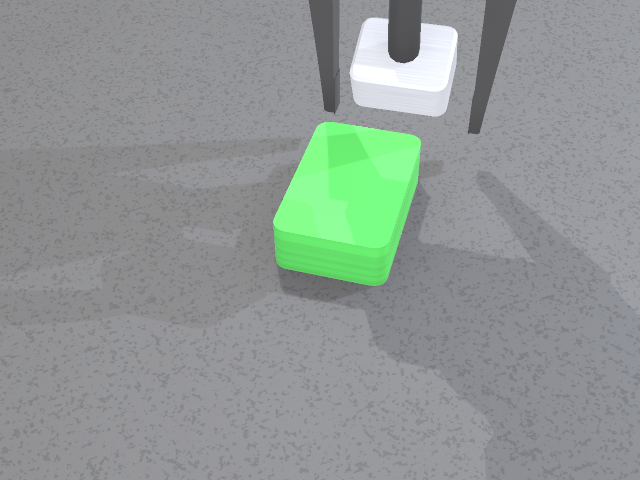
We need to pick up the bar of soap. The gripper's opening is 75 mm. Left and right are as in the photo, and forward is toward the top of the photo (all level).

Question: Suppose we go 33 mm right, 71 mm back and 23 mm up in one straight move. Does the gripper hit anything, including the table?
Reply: No.
